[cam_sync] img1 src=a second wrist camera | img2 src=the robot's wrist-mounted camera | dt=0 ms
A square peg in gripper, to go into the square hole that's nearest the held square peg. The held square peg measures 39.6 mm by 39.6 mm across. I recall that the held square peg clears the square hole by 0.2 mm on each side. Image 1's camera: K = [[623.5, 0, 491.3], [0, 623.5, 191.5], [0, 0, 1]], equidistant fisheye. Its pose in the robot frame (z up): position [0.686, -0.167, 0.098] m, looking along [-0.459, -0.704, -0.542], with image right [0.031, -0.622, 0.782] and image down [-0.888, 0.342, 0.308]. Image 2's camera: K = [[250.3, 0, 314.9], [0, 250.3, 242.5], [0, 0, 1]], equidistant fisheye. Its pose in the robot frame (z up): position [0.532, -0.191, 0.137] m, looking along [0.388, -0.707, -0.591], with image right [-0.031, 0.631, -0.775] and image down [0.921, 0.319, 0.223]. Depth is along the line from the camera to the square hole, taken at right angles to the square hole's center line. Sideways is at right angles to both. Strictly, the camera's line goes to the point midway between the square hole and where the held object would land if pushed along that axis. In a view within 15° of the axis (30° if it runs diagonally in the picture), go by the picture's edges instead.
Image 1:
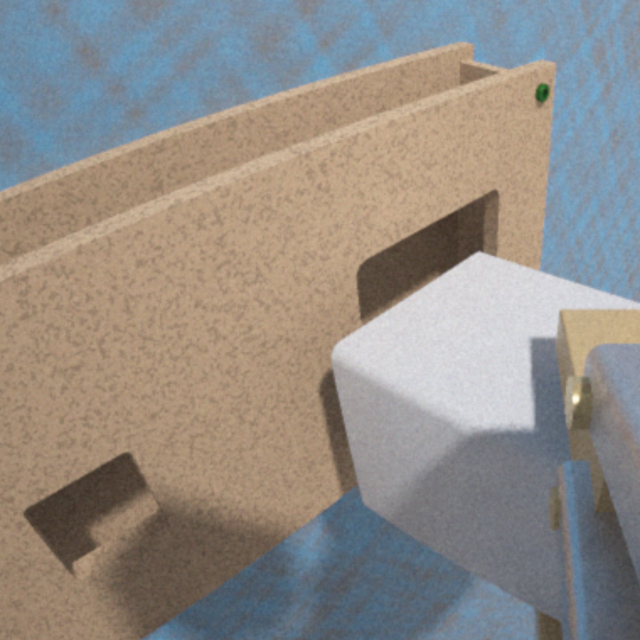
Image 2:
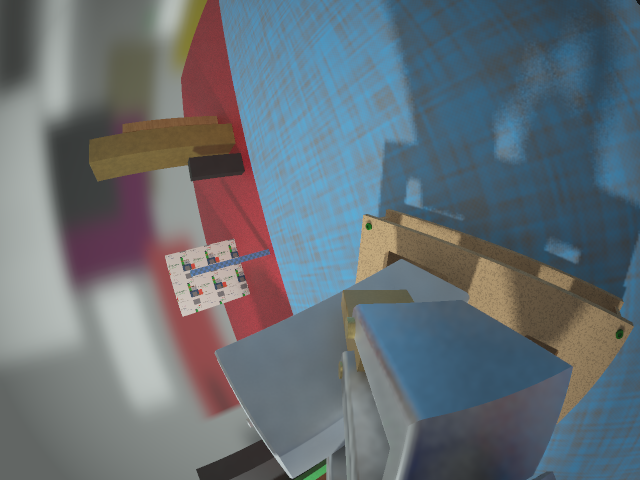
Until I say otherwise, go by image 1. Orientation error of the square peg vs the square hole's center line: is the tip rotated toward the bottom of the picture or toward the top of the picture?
down
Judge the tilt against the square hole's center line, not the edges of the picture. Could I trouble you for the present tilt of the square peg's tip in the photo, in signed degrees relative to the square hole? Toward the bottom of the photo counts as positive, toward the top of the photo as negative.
+5°
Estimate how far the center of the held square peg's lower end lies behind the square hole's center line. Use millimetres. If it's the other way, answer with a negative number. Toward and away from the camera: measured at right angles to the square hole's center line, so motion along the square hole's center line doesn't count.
-6
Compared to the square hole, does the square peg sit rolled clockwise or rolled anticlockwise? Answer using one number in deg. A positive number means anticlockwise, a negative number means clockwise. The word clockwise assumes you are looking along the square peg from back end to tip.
-2
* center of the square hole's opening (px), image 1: x=436, y=305
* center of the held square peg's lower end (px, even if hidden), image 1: x=421, y=380
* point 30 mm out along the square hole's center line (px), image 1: x=558, y=370
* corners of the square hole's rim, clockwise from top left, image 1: x=354, y=265, x=500, y=185, x=493, y=332, x=374, y=423
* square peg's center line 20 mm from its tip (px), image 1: x=509, y=422
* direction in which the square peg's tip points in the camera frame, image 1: [-0.81, -0.21, 0.54]
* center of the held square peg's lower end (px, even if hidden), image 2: x=424, y=307
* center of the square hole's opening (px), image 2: x=408, y=294
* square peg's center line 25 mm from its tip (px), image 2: x=393, y=333
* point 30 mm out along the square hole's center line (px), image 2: x=374, y=317
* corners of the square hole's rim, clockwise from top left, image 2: x=385, y=249, x=449, y=277, x=428, y=338, x=375, y=307
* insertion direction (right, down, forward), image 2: [0.77, -0.22, 0.59]
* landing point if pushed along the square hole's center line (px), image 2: x=433, y=299
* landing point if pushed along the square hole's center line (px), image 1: x=385, y=356
